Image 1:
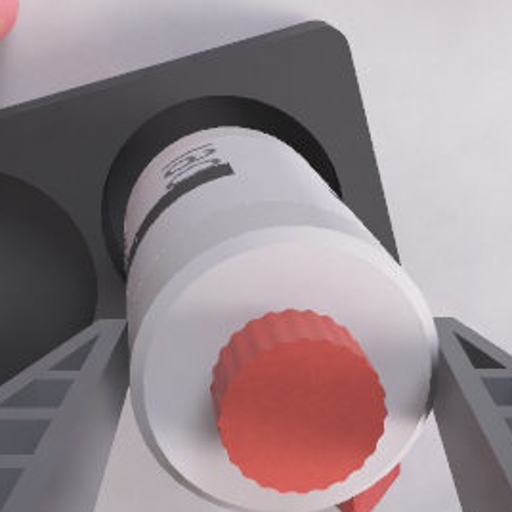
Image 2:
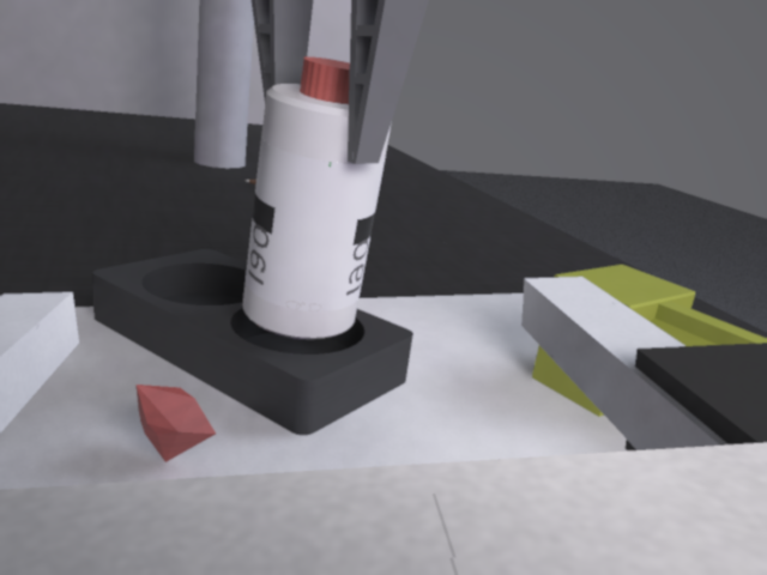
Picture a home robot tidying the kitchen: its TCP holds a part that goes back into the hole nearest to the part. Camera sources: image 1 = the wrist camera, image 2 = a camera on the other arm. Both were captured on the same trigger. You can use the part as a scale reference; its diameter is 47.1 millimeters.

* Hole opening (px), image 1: (222, 218)
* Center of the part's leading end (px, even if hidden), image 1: (227, 228)
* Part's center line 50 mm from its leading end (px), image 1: (254, 296)
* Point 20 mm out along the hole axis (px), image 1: (223, 241)
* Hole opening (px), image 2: (298, 324)
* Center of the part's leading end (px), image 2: (299, 313)
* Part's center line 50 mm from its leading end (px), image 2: (315, 201)
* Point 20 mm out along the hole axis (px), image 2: (302, 280)
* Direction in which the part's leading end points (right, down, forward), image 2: [-0.18, 0.90, 0.40]
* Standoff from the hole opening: 5.6 mm
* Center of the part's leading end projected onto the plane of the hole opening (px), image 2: (297, 325)
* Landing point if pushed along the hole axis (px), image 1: (227, 222)
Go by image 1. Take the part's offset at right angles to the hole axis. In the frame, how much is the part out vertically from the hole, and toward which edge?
1.0 mm, toward the bottom edge
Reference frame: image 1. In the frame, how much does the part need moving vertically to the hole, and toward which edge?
1.0 mm, toward the top edge
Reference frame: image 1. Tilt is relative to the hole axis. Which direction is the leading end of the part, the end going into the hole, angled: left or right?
left
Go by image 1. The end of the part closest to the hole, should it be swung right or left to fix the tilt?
It should be swung right.
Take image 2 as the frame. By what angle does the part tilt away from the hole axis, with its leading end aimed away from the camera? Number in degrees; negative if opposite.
4
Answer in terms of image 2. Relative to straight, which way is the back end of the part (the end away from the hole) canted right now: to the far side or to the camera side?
Camera side
